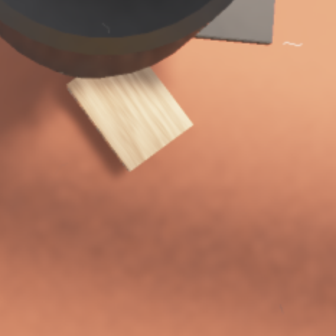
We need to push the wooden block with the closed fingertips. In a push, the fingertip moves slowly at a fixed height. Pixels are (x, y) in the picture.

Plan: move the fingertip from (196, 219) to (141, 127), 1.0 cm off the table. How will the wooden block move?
It slides along with almost no turn.
